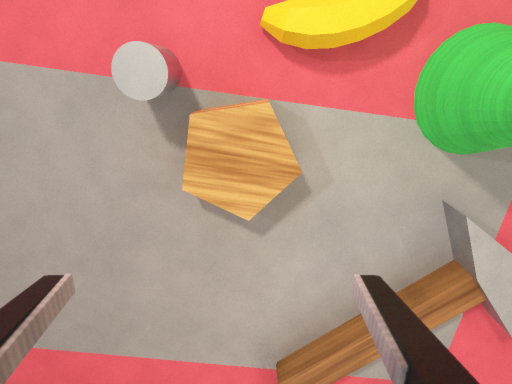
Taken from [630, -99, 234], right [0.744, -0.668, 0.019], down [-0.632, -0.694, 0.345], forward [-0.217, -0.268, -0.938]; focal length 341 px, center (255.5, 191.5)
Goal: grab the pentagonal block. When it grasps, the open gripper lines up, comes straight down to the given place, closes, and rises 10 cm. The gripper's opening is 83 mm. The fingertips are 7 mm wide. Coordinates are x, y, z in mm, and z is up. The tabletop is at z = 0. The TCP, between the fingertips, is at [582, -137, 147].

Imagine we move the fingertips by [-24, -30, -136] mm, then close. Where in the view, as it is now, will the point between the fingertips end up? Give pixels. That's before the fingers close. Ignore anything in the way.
[237, 215]

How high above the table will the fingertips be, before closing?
11 mm

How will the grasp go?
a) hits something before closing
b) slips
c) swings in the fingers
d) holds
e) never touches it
b

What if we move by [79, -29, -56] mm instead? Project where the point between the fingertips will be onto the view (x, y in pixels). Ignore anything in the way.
[407, 140]

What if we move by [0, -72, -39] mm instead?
[331, 329]

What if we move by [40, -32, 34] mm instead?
[447, 365]

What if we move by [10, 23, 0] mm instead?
[181, 210]
